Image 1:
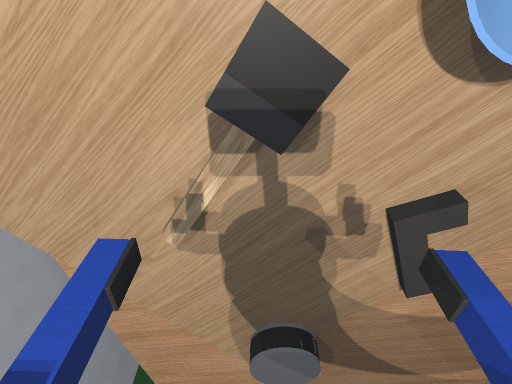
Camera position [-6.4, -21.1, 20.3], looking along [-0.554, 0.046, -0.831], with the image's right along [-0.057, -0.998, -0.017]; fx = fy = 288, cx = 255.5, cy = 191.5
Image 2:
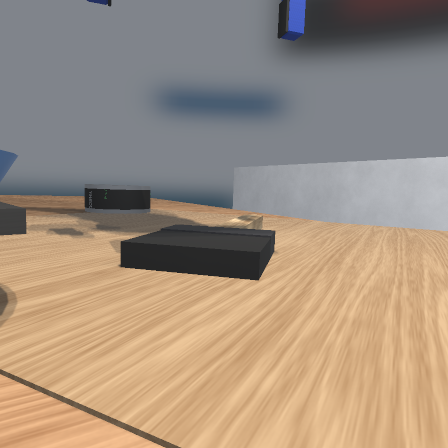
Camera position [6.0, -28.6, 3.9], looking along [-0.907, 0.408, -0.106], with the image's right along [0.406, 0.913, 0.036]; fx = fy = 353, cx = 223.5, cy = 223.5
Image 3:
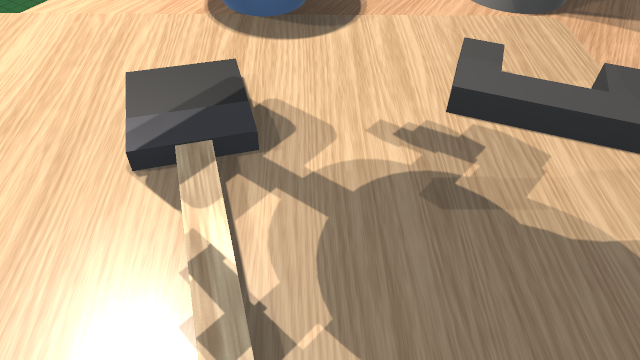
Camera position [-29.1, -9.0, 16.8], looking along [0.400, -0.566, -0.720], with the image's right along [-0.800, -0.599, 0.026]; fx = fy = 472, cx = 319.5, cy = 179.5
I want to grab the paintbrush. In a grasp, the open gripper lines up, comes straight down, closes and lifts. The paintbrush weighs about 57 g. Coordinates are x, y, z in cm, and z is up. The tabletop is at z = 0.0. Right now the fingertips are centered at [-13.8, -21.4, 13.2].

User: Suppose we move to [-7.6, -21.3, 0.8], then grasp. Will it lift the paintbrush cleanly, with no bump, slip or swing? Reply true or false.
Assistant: false
